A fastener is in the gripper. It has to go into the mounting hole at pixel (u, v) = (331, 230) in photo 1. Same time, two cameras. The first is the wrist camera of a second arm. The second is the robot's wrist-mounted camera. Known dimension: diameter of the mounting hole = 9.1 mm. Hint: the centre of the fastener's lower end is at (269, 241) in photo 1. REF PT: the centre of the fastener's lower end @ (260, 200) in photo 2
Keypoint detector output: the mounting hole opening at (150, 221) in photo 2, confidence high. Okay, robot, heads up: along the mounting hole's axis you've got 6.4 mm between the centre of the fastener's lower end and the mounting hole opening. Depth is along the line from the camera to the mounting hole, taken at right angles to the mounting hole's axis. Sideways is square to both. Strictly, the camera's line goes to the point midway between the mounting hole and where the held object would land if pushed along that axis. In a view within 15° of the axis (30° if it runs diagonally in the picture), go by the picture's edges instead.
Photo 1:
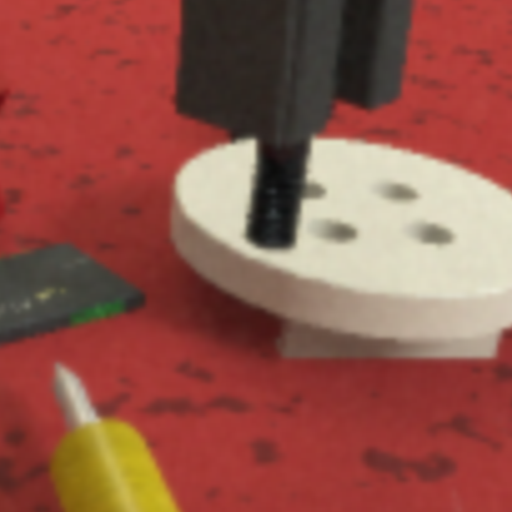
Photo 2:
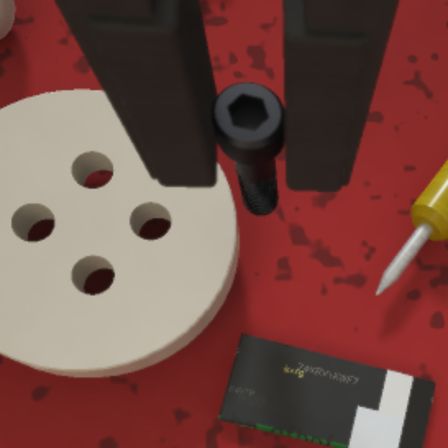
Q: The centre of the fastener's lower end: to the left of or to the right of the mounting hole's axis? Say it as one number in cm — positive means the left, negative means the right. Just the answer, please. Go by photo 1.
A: 0.91

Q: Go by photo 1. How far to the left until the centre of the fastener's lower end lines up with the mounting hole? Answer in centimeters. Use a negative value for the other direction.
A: -0.91

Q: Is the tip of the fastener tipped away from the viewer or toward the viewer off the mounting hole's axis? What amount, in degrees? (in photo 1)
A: 0.7° toward

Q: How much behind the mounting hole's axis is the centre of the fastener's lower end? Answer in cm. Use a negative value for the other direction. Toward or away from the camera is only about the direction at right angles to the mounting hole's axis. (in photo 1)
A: -2.32

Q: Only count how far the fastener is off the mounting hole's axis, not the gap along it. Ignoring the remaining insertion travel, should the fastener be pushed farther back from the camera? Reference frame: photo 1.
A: Yes.
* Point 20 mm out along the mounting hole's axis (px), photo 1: (348, 114)
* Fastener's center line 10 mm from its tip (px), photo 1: (279, 178)
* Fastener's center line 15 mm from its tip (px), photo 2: (255, 161)
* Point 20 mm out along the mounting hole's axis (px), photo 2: (124, 173)
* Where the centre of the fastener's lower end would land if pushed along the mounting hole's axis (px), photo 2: (262, 213)
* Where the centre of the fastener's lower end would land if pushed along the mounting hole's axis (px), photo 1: (263, 280)
